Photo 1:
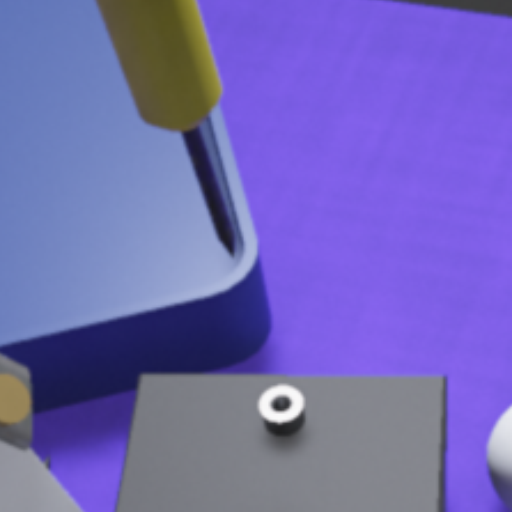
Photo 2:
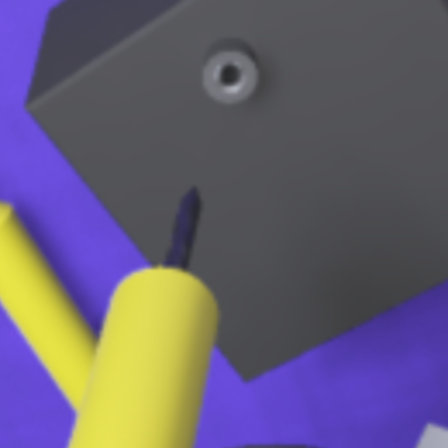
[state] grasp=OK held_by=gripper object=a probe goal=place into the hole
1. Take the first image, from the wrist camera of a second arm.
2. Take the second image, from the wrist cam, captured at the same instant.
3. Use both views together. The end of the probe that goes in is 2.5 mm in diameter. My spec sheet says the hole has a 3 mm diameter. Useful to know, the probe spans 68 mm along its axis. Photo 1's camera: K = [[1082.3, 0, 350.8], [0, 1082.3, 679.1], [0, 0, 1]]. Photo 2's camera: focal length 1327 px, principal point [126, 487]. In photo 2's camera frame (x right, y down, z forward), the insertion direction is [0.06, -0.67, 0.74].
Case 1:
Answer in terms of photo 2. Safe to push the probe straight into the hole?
Not yet. Swing the probe's tail end 6° right, pivoting on its tip. Shift the probe 3.8 mm right. Then push it straight in.
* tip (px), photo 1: [233, 257]
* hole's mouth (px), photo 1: [281, 403]
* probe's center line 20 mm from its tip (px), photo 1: [189, 126]
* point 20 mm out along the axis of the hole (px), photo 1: [262, 312]
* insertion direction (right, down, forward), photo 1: [0.08, 0.42, 0.90]
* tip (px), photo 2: [195, 187]
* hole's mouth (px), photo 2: [229, 77]
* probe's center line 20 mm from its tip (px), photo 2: [169, 292]
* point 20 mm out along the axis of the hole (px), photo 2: [230, 154]
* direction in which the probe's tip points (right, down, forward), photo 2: [0.16, -0.68, 0.72]
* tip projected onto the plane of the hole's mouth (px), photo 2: [199, 75]
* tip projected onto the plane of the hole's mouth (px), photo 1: [264, 391]
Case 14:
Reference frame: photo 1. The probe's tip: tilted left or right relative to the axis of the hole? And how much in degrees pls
5° right
